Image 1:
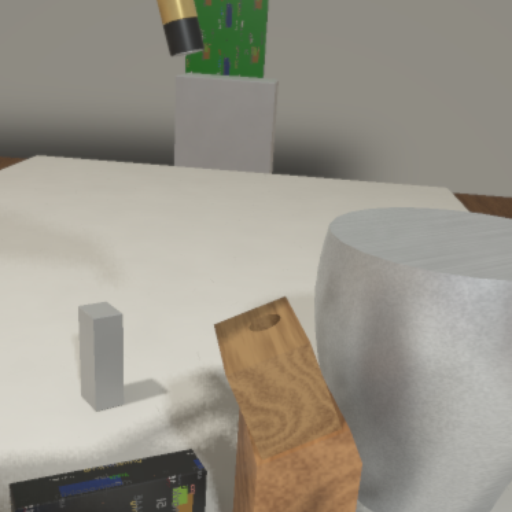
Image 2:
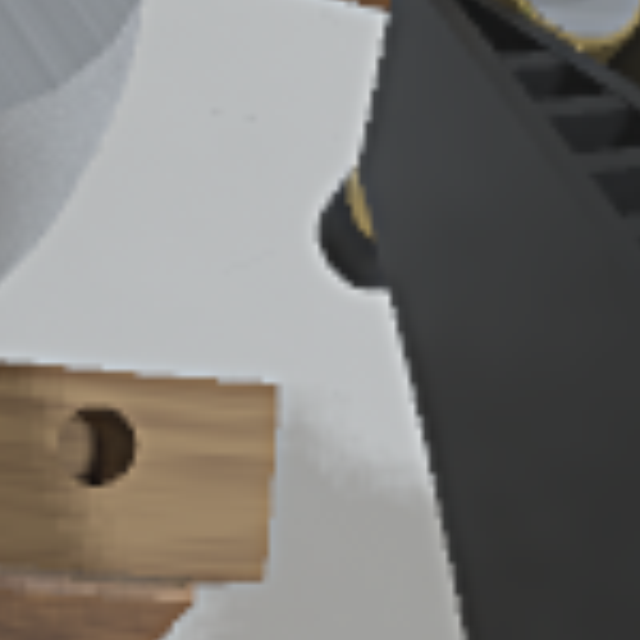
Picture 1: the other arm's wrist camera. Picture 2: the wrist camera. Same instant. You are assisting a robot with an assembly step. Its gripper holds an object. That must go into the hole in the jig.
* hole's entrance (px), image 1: (264, 322)
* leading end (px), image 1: (187, 53)
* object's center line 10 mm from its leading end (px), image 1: (179, 17)
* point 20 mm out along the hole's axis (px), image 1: (245, 272)
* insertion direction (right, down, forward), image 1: [0.34, 0.84, 0.42]
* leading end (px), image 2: (371, 238)
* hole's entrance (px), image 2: (97, 445)
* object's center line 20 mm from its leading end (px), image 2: (453, 138)
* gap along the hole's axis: 90 mm
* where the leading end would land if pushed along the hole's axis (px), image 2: (90, 388)
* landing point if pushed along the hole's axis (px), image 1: (285, 312)

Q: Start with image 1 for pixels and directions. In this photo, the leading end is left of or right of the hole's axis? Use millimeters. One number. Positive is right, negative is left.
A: 8

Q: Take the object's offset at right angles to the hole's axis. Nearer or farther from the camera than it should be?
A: farther

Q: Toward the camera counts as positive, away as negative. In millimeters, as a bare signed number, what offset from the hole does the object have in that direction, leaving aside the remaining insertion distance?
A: -2

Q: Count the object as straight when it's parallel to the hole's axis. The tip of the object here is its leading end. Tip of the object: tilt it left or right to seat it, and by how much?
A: Right by 7.9°

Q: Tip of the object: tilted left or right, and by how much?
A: Left by 7.9°

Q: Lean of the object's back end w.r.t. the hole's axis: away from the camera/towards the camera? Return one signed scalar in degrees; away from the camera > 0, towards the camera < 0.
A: 6.2

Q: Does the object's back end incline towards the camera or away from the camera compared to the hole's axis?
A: away
